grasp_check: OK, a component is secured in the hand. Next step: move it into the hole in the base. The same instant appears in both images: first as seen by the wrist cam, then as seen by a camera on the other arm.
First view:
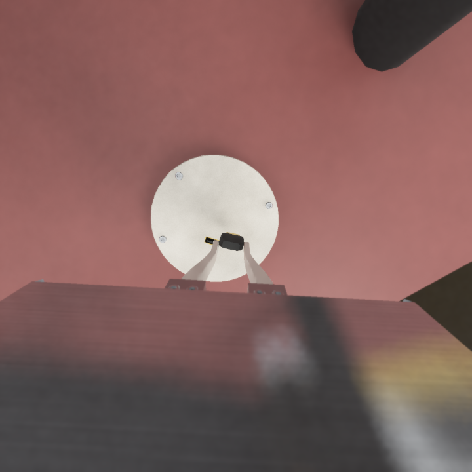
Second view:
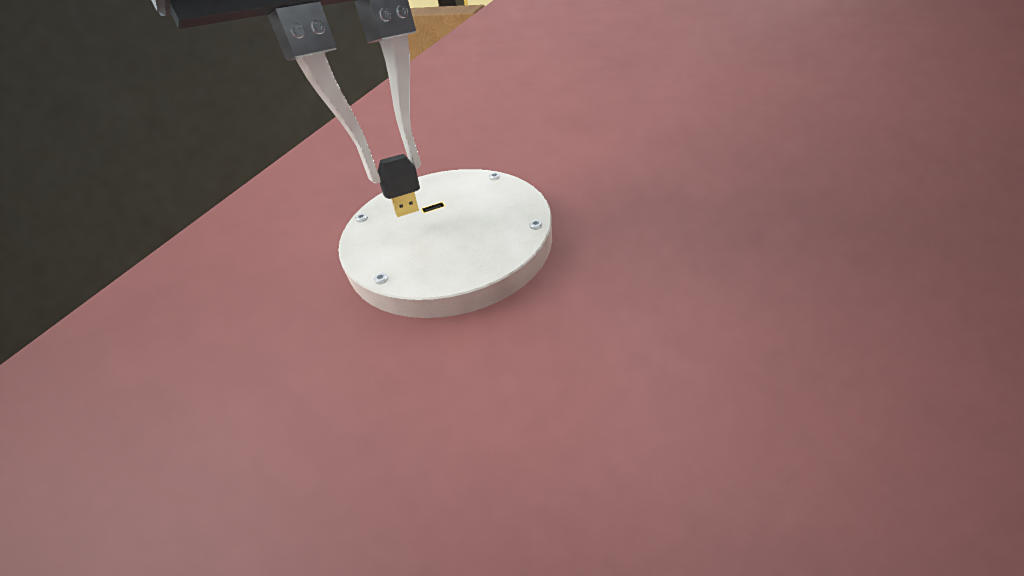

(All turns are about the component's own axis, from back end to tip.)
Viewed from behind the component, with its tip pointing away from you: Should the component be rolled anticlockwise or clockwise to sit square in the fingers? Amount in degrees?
9° anticlockwise
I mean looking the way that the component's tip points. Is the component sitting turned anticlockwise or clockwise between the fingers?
clockwise
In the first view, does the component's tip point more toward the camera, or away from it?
away
